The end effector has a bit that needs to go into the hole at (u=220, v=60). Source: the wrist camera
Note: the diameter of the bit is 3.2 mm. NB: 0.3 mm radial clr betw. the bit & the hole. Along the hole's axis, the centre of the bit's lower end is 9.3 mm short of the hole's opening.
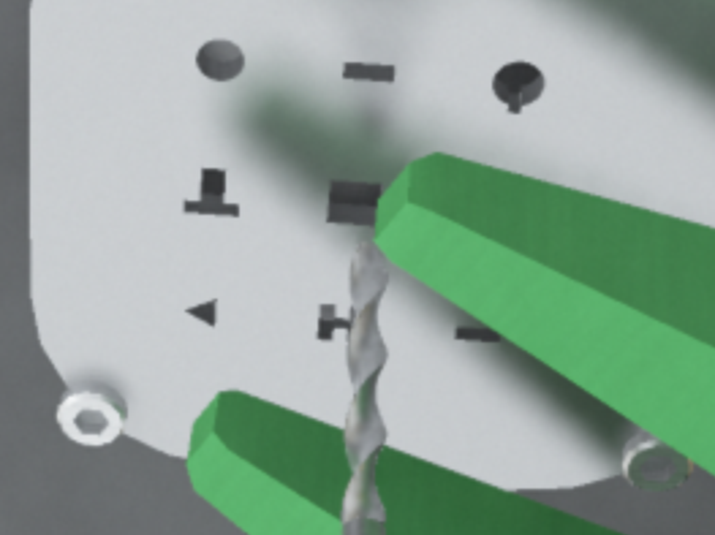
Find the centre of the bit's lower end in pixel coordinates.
x=369, y=255

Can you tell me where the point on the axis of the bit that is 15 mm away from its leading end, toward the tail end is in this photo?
x=366, y=398

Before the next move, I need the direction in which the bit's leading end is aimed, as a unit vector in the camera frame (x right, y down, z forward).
[0.06, -0.78, 0.63]

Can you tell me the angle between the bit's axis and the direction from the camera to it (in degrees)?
44

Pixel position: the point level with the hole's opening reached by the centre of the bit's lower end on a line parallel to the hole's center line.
x=372, y=186

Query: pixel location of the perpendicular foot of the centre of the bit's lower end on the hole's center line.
x=212, y=127

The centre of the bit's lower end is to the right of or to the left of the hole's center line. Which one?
right

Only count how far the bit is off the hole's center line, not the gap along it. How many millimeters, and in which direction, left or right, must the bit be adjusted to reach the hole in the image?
13 mm, left

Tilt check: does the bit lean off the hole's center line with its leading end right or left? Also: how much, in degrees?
1 degree left

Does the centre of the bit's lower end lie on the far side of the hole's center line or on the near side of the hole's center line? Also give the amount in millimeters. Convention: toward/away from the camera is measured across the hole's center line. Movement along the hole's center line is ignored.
11 mm to the far side

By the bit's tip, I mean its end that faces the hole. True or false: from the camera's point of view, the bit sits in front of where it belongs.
False

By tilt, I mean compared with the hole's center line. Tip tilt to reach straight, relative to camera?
8° away from the camera.
